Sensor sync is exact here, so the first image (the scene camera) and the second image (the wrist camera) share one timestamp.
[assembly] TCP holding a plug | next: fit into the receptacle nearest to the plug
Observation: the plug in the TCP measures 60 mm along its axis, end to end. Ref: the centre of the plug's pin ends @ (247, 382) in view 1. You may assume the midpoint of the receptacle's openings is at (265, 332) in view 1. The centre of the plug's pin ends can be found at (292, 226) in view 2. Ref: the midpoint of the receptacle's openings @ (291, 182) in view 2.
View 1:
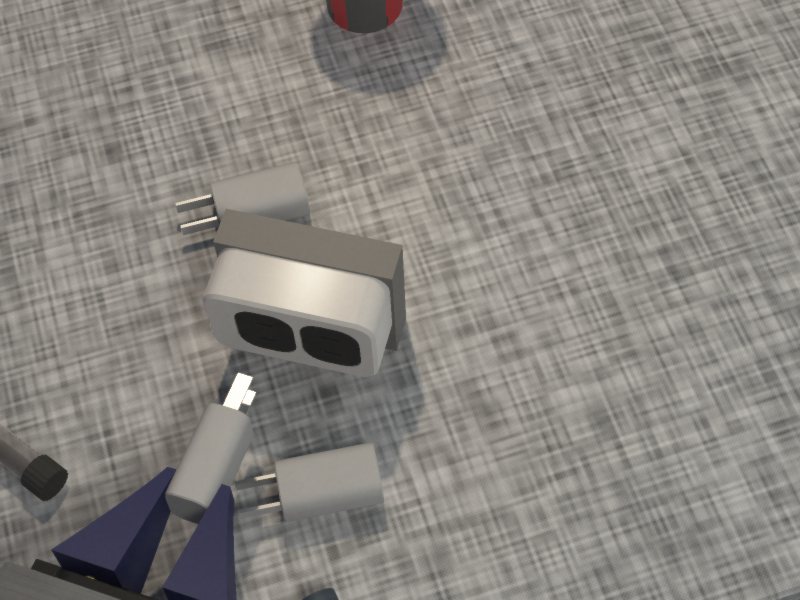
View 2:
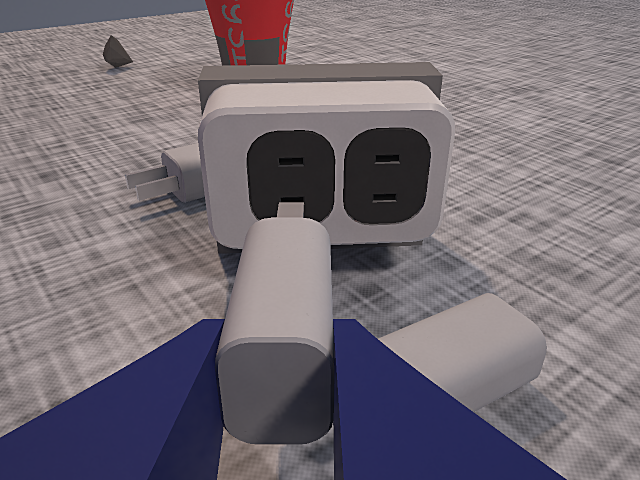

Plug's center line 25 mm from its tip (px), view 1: (223, 434)
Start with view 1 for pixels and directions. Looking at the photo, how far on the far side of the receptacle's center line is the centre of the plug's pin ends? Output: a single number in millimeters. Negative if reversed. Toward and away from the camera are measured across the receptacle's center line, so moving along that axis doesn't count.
+2
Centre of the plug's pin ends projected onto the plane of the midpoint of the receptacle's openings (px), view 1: (264, 334)
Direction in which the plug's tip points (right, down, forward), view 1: [0.33, -0.80, 0.50]
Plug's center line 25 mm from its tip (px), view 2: (287, 279)
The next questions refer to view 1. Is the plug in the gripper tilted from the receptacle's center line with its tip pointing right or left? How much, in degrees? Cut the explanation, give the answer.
5° right
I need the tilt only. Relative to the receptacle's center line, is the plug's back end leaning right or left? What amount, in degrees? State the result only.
5° left
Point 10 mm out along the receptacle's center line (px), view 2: (292, 197)
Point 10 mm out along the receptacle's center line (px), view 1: (258, 353)
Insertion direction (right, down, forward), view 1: [0.25, -0.85, 0.47]
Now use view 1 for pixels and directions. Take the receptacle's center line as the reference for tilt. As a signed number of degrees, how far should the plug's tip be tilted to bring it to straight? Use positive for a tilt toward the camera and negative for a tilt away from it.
+2°
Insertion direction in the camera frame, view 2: [-0.08, -0.53, 0.84]
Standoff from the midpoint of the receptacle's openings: 23 mm
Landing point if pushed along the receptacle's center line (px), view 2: (289, 186)
